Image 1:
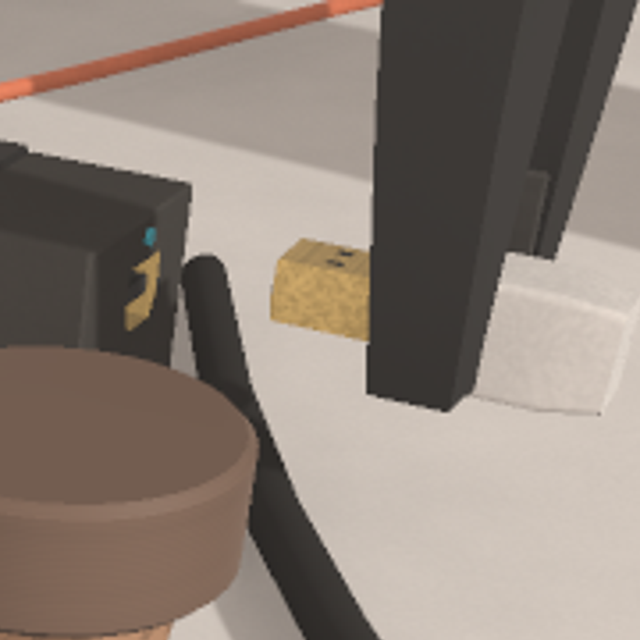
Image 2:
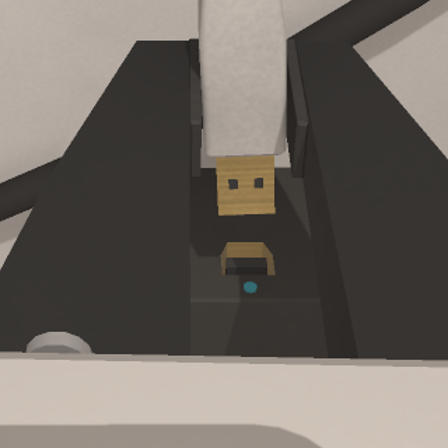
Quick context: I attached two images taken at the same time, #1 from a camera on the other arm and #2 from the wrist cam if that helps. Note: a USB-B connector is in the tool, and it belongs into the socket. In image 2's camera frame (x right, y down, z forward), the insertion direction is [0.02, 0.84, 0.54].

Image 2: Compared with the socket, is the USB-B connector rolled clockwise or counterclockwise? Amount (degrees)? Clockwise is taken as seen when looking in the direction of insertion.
1° clockwise
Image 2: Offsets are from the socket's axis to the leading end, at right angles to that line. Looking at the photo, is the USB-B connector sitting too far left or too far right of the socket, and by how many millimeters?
Too far left, 0.7 mm
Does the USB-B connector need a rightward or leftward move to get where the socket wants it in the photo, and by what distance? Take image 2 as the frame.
Rightward, 0.7 mm
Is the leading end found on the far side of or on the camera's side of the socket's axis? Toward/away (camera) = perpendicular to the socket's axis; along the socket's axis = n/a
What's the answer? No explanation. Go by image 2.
camera's side
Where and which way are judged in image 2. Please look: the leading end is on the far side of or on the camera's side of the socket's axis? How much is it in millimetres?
4.5 mm to the camera's side
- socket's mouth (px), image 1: [141, 292]
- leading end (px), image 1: [282, 280]
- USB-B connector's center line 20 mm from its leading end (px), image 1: [465, 319]
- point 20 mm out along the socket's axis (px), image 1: [310, 330]
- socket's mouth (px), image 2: [246, 258]
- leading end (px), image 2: [245, 199]
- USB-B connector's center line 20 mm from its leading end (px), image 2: [242, 82]
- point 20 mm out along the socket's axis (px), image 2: [252, 157]
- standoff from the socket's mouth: 15.6 mm
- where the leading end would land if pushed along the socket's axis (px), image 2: [241, 278]
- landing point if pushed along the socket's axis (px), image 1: [150, 252]
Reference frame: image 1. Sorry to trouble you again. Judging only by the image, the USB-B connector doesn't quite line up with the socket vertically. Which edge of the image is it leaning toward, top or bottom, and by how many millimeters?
Top, 4.5 mm
